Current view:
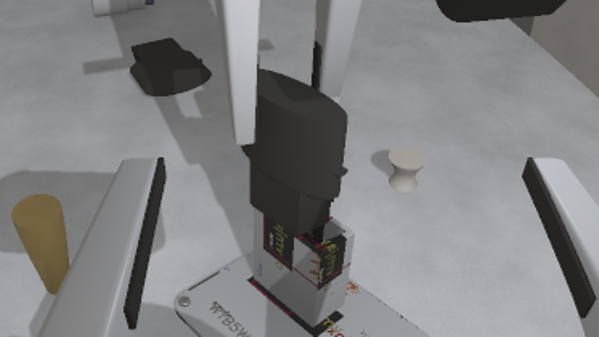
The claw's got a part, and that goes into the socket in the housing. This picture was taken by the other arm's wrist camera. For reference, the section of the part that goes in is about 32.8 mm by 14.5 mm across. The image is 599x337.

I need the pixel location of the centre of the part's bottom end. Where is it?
(285, 212)
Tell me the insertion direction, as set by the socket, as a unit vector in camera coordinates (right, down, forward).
[-0.02, 0.84, 0.54]
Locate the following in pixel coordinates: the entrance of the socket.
(303, 218)
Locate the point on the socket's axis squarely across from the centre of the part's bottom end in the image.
(303, 218)
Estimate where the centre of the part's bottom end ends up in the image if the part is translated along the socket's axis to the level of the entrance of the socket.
(285, 213)
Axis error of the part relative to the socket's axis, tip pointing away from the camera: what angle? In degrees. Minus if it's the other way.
0.0
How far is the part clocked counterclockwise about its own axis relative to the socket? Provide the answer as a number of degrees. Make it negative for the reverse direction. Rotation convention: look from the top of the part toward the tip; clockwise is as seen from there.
2.7
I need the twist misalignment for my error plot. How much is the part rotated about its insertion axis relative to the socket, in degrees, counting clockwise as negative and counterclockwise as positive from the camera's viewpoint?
2.7°
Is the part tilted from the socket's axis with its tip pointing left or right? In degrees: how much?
0.0°
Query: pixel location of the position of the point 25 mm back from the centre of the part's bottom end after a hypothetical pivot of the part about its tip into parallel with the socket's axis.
(288, 163)
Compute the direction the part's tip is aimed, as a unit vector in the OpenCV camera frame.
[-0.02, 0.84, 0.54]
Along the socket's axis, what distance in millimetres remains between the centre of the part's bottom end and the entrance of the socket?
0.1 mm
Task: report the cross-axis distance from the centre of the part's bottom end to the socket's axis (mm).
7.8
